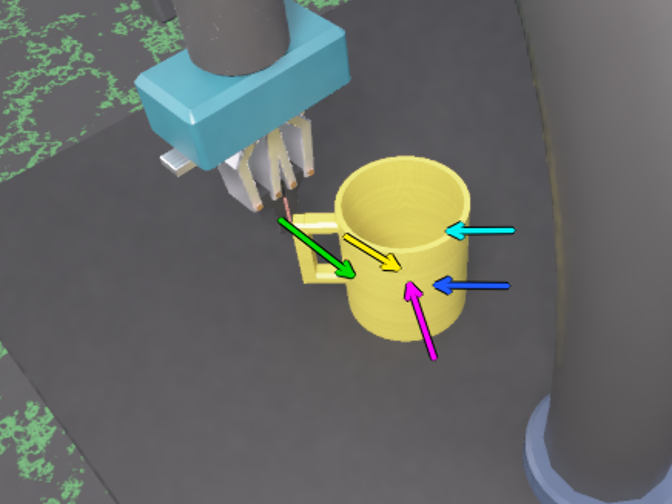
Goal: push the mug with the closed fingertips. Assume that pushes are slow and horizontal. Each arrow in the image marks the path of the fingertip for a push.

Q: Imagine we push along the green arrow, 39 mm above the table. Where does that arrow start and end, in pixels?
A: From (281, 220) to (351, 275)

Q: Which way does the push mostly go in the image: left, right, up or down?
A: right

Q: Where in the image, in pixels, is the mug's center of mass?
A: (395, 257)

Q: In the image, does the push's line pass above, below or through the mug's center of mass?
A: Below it

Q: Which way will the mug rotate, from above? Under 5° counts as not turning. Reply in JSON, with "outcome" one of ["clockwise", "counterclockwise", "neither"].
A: {"outcome": "counterclockwise"}
